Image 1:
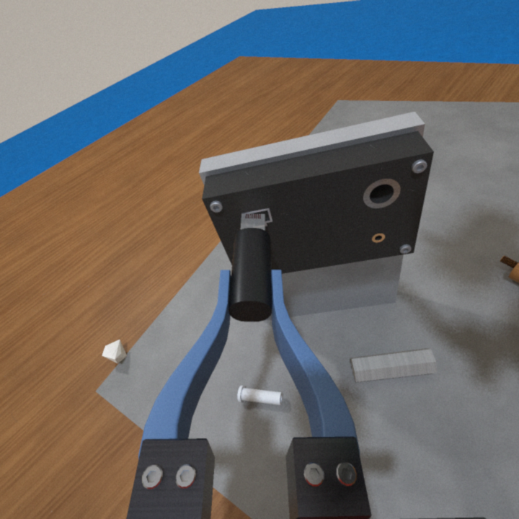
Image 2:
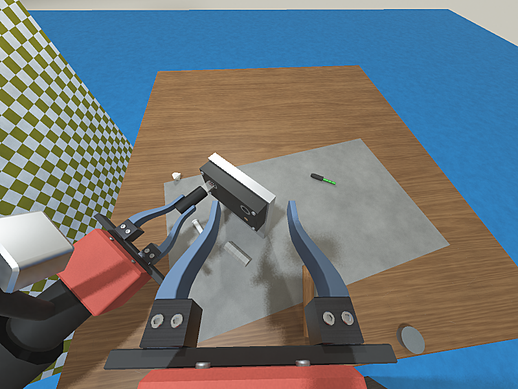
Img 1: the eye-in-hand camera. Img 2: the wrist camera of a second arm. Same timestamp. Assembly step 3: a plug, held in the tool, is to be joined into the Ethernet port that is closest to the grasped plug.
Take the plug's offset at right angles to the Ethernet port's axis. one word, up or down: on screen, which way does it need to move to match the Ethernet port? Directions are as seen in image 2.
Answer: down
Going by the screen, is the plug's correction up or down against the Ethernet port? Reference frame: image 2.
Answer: The correction is down on the screen.
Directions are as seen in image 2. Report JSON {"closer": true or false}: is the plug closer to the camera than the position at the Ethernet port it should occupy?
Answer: {"closer": false}
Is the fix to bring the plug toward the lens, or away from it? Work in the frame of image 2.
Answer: Toward the lens, 1 mm.
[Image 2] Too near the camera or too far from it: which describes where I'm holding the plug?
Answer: Too far from it.
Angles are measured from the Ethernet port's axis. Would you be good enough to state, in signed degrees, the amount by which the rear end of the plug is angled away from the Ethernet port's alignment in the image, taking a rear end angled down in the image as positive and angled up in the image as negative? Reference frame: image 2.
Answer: -2°
